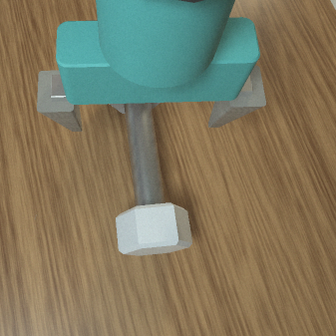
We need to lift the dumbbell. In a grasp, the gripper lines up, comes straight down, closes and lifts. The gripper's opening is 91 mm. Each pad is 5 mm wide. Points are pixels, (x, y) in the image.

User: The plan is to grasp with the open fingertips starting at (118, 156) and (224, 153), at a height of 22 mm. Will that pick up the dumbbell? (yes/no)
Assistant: yes
